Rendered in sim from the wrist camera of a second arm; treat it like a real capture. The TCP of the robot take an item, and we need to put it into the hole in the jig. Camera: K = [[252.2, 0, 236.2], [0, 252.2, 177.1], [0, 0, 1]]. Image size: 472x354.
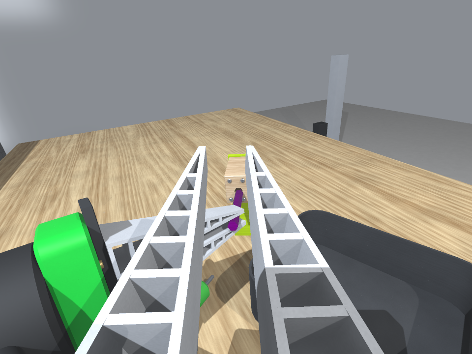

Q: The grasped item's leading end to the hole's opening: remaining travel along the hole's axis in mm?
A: 3.3 mm
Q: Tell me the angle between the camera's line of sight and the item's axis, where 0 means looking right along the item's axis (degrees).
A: 21°
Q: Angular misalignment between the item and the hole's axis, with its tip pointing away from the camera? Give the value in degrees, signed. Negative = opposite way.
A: +9
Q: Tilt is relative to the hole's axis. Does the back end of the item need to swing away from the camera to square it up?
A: Yes
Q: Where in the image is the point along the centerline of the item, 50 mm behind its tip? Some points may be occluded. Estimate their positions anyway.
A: (235, 212)
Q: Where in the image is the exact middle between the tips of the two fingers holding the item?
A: (239, 214)
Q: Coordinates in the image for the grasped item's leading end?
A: (239, 193)
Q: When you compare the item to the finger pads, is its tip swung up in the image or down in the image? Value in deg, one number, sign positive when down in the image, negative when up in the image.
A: 0
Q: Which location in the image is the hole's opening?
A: (238, 191)
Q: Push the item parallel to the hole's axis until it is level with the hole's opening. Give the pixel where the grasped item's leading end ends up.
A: (239, 191)
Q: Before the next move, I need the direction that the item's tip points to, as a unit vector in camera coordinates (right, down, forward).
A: [0.08, -0.30, 0.95]
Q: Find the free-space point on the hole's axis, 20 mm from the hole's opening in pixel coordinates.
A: (237, 201)
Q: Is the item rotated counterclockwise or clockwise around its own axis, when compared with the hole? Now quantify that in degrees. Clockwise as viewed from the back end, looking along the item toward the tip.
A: Unclear from this view: somewhere between 14° clockwise and 20° counterclockwise. I'd look again from closer, or from another side.
